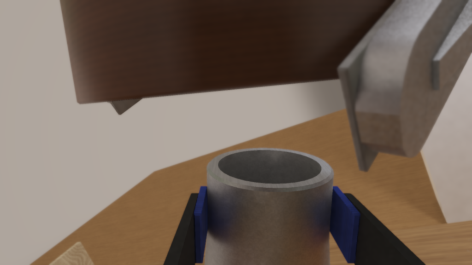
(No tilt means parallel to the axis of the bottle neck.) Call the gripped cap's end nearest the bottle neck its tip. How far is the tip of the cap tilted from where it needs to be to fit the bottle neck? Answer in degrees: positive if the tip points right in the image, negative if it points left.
+6°
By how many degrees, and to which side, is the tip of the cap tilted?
6° to the right
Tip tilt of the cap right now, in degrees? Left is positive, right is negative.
-6°
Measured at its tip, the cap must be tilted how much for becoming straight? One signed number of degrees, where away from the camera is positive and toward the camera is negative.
+4°
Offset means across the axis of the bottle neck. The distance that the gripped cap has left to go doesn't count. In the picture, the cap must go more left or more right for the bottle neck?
More right
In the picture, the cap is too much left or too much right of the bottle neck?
Too much left
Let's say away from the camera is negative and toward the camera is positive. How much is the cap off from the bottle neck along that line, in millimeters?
+52.5 mm
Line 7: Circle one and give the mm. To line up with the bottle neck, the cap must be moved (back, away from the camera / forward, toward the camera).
Back, away from the camera, 52.5 mm
